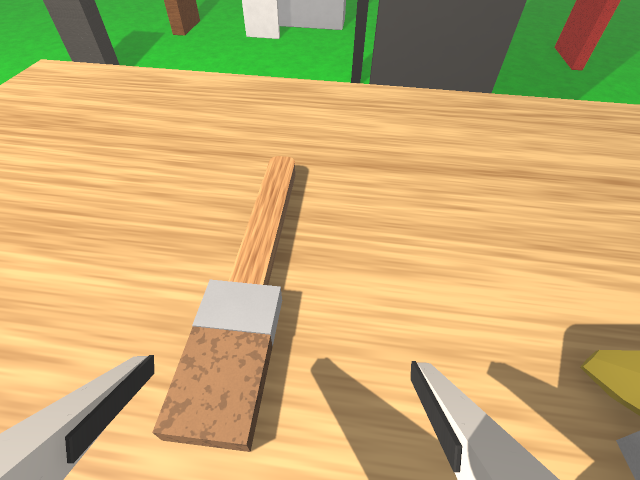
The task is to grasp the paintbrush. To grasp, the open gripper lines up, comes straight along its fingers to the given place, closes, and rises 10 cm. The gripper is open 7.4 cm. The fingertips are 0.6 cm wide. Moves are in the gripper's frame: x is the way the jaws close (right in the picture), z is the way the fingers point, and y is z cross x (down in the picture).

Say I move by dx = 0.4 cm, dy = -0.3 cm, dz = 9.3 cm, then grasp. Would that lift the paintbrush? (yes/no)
no

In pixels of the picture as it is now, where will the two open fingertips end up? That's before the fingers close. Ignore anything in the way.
[239, 276] and [376, 279]

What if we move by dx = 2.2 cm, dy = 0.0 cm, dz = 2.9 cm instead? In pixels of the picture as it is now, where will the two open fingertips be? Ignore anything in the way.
[251, 327] and [452, 332]

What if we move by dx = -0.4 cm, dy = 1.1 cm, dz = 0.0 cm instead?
[142, 397] and [394, 403]

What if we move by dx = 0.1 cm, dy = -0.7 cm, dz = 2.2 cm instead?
[185, 315] and [398, 320]

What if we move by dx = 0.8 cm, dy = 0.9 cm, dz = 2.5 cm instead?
[210, 353] and [415, 358]

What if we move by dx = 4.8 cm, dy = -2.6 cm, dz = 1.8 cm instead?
[321, 266] and [546, 271]

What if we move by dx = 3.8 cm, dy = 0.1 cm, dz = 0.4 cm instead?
[285, 363] and [533, 369]

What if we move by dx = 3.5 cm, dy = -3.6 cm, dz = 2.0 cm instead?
[283, 234] and [507, 239]
